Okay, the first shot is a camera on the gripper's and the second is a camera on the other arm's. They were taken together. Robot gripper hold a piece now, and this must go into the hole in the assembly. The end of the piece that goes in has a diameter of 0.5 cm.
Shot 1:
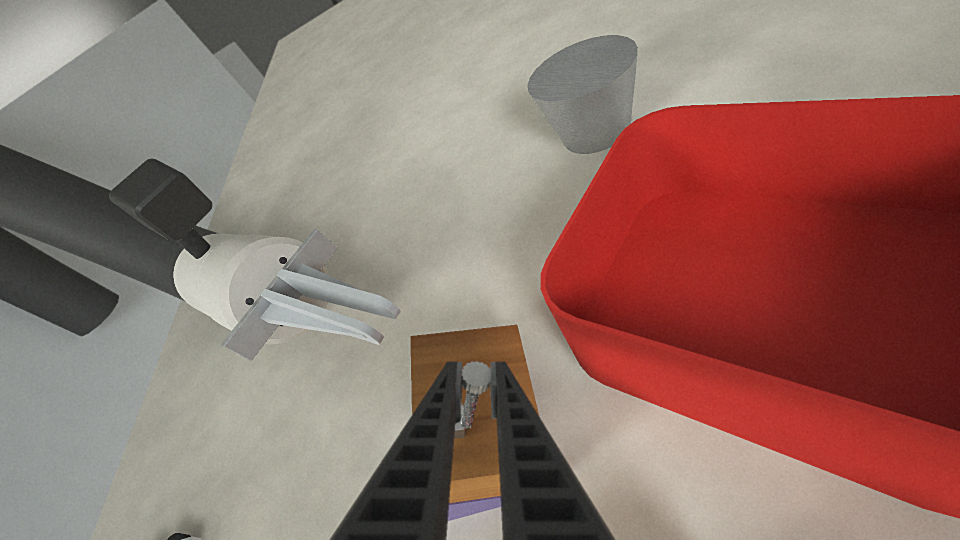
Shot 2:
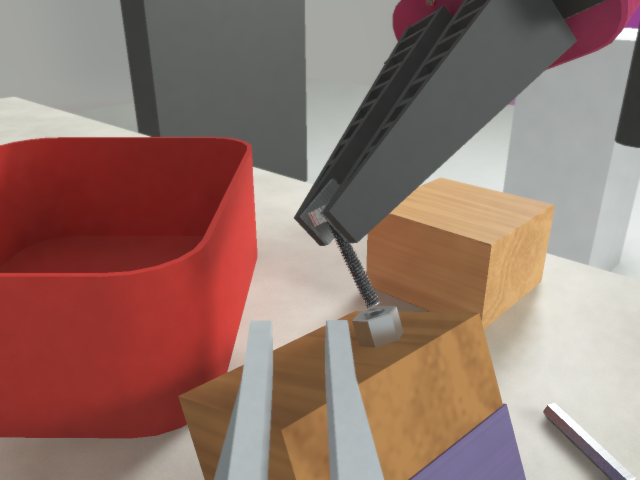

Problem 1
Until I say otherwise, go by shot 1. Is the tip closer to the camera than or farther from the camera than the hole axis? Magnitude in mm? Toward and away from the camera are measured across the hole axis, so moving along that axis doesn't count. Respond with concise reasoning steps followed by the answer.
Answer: Shot 1: tip at [466, 424], hole at [454, 416]
Shot 2: tip at [373, 305], hole at [374, 312]
Let g be the gap along the axis, d the offset away from shot 1's camera, and s the offset to the right in shot 1
s ≈ 4.8 mm
In shot 1 it looks -3.8 mm out along the axis: 0.42 g + 0.91 d - 0.03 s = -3.8
In shot 2 it looks 2.4 mm out along the axis: 0.97 g - 0.15 d + 0.19 s = 2.4
Solving: g = 0.9 mm, d = -4.4 mm
Final answer: Closer, 4.4 mm
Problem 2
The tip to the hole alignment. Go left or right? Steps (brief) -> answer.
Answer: Tip at [466, 424], hole at [454, 416]
Gap along the axis ≈ 0.8 mm
Pushed straight in, it lands at [466, 424]
Its miss has a component of 11.1 px right
Scale that way ≈ 2.28 px/mm
Offset = 11.1 / 2.28 = 4.9 mm
Final answer: Left
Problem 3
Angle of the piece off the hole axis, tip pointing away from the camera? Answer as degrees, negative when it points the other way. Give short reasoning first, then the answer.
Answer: Tip at [466, 424]
30 mm back along its center line: [475, 382]
If it were straight, that would be at [464, 390]
The difference has a component of 7.8 px farther from the camera
At about 2.35 px/mm, that's 7.8 / 2.35 = 3.3 mm
Its tail end leans asin(3.3 / 30) = 6° that way, so its tip points closer to the camera
Final answer: -6
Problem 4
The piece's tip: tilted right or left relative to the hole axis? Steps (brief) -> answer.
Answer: Tip at [466, 424]
30 mm back along its center line: [475, 382]
If it were straight, that would be at [464, 390]
The difference has a component of 11.6 px right
At about 2.58 px/mm, that's 11.6 / 2.58 = 4.5 mm
Its tail end leans asin(4.5 / 30) = 9° that way, so its tip points left
Final answer: Left
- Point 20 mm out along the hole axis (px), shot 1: [452, 394]
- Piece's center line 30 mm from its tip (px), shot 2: [332, 220]
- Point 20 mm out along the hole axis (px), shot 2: [356, 250]
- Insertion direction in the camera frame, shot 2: [0.27, 0.96, 0.09]
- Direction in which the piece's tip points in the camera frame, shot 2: [0.44, 0.90, 0.04]
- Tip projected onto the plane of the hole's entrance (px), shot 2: [374, 307]
